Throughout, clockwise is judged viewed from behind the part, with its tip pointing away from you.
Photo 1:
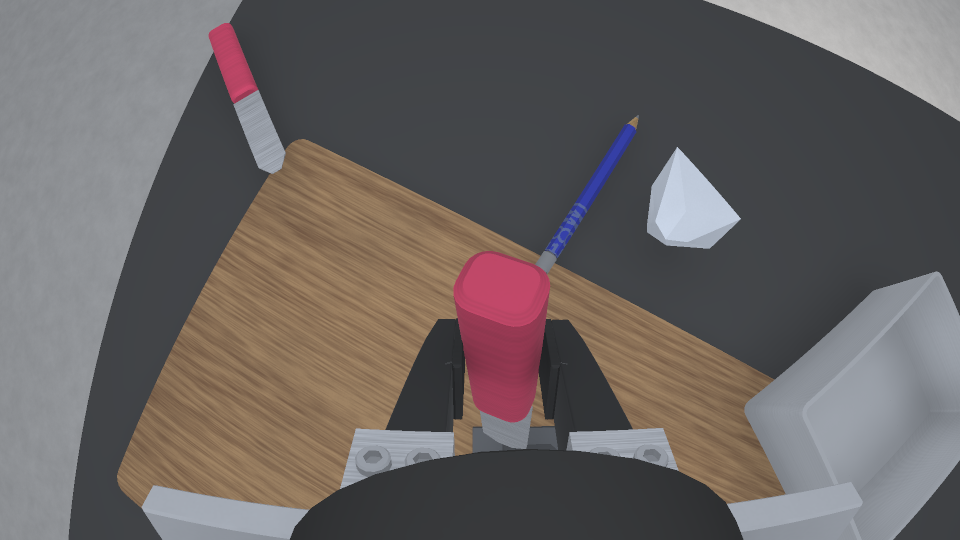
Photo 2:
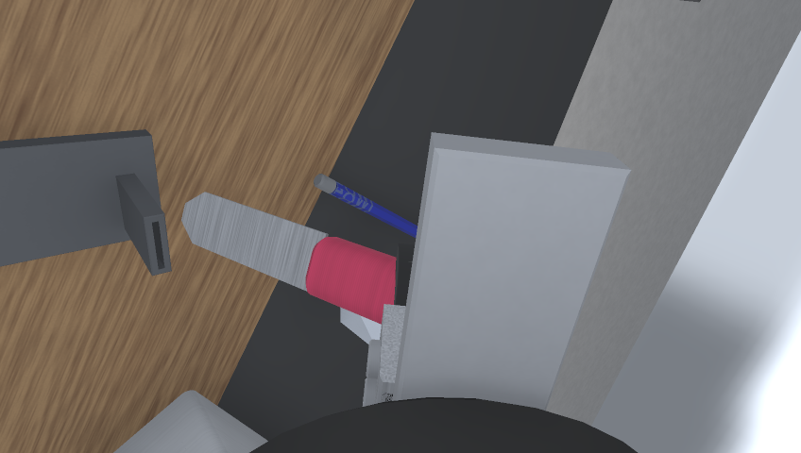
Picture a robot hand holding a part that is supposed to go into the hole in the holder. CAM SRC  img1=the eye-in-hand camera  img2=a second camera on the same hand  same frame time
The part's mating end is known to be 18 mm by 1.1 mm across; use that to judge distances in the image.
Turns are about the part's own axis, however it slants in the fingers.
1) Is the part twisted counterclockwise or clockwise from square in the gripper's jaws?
clockwise
